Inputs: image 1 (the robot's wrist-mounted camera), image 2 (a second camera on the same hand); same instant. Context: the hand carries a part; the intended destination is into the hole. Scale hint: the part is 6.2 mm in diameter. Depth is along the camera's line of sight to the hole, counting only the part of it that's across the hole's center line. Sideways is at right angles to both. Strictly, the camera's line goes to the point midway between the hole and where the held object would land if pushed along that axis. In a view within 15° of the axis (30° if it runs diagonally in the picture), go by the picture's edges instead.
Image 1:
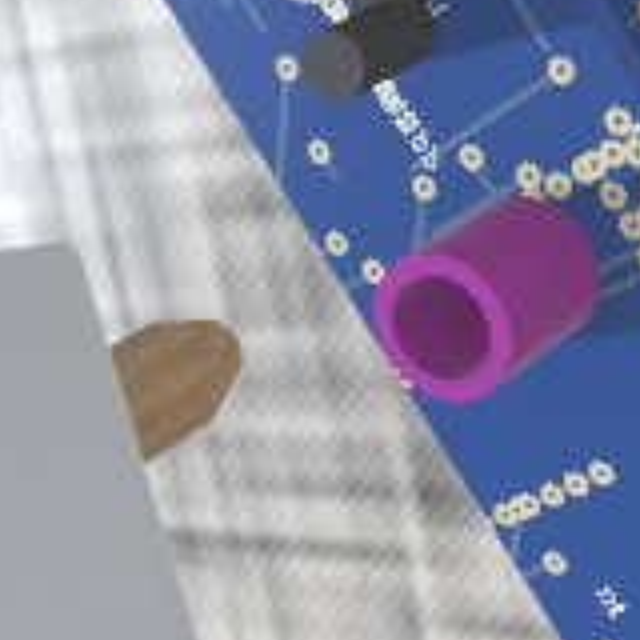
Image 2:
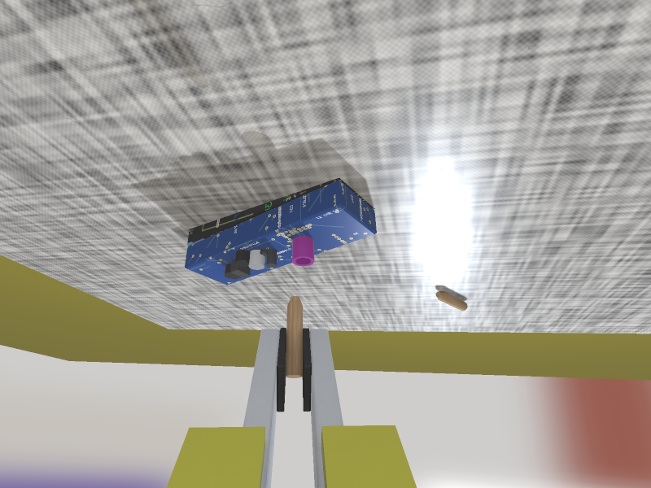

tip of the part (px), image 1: (217, 349)
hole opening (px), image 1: (440, 328)
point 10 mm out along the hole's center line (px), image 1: (336, 398)
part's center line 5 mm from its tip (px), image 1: (158, 385)
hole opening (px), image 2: (303, 261)
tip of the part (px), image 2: (295, 297)
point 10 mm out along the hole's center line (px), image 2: (303, 284)
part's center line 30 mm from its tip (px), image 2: (294, 374)
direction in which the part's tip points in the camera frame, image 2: [-0.01, -0.88, 0.47]
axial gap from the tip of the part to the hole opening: 13.6 mm
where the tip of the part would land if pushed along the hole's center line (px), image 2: (295, 266)
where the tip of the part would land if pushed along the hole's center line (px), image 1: (363, 258)

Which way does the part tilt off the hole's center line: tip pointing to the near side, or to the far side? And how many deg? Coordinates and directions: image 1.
0 deg

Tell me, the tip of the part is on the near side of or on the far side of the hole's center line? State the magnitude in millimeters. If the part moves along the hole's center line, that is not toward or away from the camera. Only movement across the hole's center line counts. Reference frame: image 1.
far side, 1.9 mm
